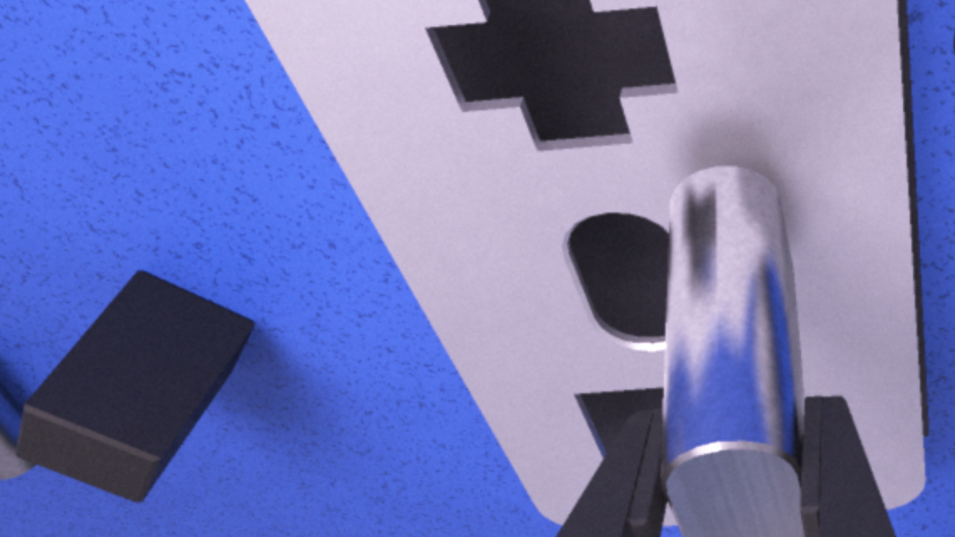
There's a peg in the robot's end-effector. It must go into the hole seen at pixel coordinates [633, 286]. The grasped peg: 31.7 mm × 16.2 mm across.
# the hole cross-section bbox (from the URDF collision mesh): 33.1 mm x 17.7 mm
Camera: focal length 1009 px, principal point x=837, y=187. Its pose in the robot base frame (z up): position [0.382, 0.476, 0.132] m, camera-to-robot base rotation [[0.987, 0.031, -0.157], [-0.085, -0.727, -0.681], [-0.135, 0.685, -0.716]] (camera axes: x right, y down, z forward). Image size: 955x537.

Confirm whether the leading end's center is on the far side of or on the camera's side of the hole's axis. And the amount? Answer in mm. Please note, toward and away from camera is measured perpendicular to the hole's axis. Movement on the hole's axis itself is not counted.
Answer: 19.2 mm to the camera's side
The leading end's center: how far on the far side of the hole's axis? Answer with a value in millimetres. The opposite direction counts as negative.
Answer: -19.2
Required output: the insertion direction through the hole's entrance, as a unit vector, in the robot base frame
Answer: [-0.16, 0.00, -0.99]
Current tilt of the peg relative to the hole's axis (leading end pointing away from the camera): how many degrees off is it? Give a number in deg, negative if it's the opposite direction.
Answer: 0
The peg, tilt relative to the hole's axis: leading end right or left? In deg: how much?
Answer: 4 degrees left
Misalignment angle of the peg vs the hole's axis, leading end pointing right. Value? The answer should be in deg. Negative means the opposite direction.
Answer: -4
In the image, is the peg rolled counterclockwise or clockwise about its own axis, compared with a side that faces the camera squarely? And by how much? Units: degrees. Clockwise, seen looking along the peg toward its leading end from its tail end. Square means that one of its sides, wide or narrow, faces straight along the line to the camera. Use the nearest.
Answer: 8 degrees counterclockwise
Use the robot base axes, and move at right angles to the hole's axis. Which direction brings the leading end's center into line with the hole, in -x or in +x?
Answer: -x
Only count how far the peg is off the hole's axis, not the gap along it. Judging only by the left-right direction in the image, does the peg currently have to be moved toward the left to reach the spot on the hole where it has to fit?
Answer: Yes
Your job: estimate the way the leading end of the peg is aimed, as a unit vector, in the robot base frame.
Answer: [-0.23, 0.02, -0.97]
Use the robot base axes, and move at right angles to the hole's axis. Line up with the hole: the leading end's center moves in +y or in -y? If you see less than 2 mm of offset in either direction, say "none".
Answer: -y
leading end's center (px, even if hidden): x=734, y=239
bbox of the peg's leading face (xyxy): [675, 166, 789, 302]
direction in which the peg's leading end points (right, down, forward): [-0.10, -0.69, 0.72]
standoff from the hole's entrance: 5.2 mm
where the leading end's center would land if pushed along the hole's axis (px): x=736, y=215
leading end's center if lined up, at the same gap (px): x=629, y=309
